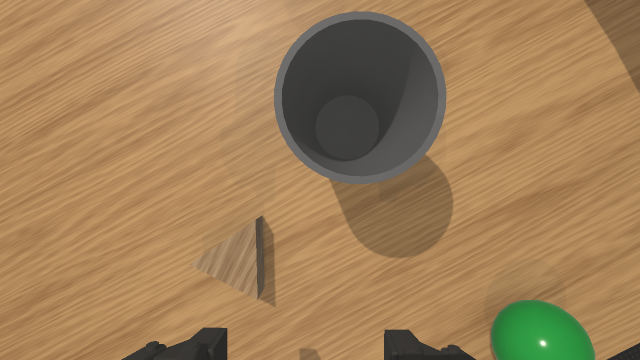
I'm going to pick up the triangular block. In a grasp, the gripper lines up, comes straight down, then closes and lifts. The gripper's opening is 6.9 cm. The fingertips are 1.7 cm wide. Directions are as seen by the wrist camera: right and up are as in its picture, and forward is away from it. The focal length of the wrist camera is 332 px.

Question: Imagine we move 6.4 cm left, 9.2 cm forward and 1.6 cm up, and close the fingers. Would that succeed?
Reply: Yes.

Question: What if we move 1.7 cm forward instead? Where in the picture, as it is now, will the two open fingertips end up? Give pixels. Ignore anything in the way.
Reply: (237, 329) and (377, 330)
